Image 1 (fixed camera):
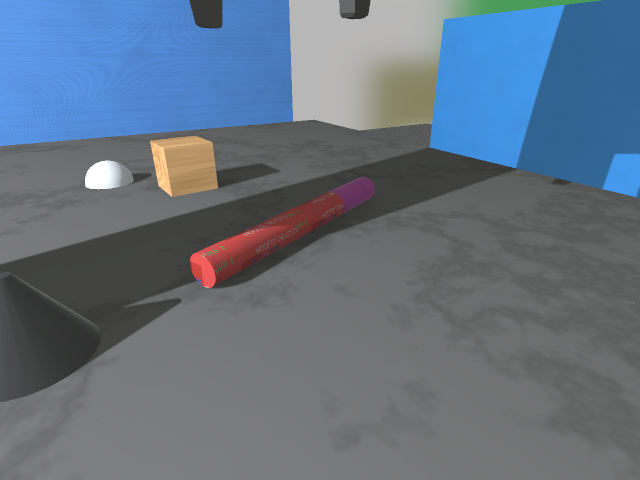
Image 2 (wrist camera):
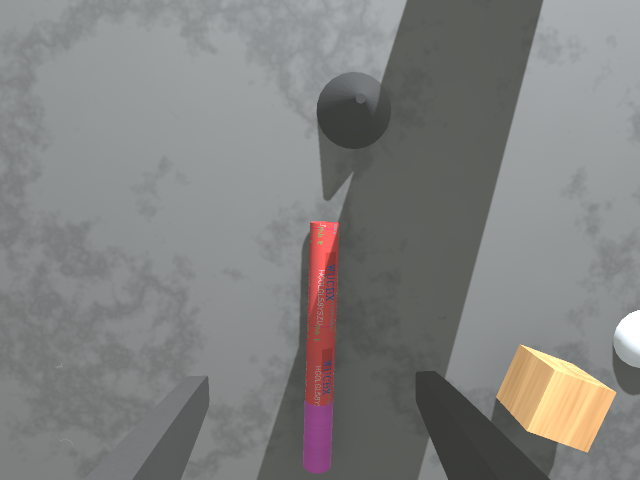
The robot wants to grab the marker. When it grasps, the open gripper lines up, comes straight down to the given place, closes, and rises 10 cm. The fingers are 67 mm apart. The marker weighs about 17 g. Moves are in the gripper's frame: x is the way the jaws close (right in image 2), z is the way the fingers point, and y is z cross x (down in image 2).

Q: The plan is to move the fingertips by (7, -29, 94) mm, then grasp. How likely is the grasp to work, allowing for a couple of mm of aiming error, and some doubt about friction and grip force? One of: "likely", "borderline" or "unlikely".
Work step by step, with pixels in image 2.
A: Open fingertips: (261, 255) and (385, 253)
Their height above the table: 8 mm
Way in: clear.
The fingers overlap it by 8 mm from their tips.
Width at the pads: 15 mm
Once gripped, the pads press on it head-on.
Weight: about 17 g
Center of mass: (320, 348), 53 mm horizontally from the middle of where it's gripped
The pads can hold that.
Answer: likely

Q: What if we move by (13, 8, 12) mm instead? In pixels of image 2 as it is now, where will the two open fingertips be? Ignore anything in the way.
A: (254, 392) and (441, 388)

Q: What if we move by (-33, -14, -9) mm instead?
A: (87, 362) and (315, 358)

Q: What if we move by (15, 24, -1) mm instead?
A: (255, 460) and (459, 454)

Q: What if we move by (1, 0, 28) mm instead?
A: (229, 354) and (399, 351)

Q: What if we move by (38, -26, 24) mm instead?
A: (322, 291) and (499, 288)

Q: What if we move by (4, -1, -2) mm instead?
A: (219, 389) and (429, 385)
